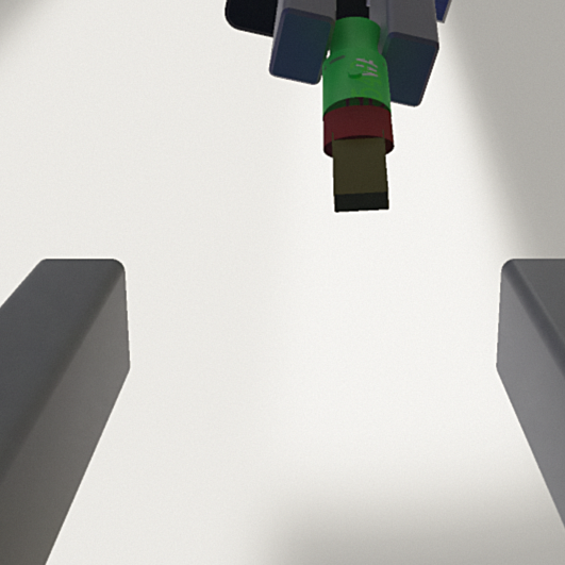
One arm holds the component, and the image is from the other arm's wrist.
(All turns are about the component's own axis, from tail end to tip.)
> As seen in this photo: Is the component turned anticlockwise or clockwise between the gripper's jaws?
anticlockwise
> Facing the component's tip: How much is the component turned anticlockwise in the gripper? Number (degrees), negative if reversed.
17
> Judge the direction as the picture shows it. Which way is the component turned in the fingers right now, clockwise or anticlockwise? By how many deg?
17° anticlockwise
